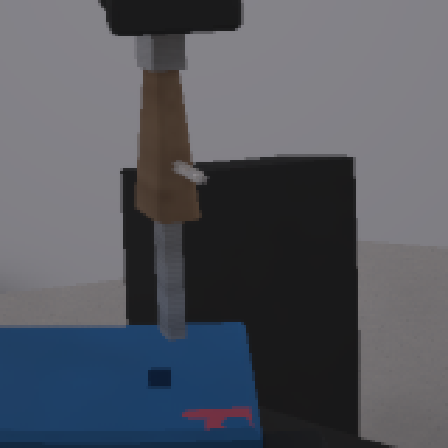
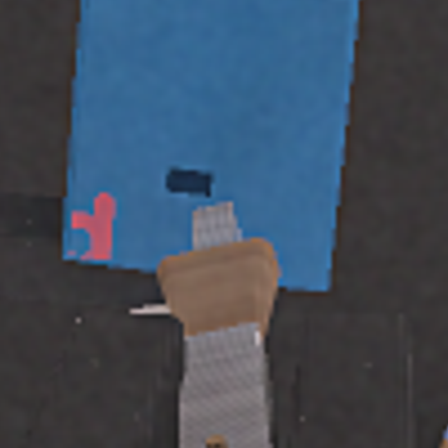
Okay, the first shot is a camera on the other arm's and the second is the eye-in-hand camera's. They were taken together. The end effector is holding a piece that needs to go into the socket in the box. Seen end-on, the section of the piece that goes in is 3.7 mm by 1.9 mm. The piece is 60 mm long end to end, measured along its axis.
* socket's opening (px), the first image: (159, 378)
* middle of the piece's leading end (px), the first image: (172, 334)
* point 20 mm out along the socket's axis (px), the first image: (151, 205)
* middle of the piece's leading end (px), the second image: (215, 214)
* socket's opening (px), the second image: (188, 181)
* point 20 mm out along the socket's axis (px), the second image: (160, 261)
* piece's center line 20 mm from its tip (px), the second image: (220, 302)
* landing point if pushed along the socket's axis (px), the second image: (219, 200)
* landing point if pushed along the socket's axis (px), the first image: (173, 364)

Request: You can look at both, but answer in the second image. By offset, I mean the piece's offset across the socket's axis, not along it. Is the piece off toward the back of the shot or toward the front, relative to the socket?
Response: Toward the back

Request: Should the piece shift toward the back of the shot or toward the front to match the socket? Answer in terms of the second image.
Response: Toward the front

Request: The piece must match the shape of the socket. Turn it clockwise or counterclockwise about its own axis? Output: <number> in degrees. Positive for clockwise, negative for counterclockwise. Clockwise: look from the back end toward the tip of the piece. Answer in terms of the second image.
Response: 18.8

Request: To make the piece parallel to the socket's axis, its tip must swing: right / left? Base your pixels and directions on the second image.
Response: right

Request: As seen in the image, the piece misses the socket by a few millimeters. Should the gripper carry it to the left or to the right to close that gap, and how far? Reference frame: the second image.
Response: To the left, 3.2 mm

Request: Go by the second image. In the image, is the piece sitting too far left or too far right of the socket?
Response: Right

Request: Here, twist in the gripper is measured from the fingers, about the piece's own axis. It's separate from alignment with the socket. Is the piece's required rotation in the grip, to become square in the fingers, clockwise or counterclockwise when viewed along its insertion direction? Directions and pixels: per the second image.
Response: Clockwise

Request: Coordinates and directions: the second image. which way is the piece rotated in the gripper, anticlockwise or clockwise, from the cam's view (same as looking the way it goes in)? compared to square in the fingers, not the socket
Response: anticlockwise
